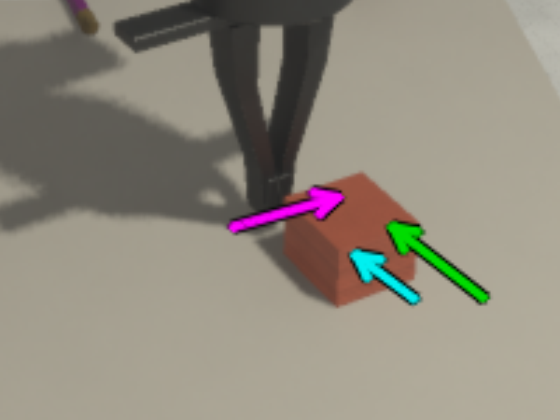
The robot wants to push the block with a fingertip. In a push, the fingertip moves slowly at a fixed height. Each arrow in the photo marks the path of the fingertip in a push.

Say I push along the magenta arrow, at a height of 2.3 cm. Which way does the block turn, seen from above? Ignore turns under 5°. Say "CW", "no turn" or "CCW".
CW
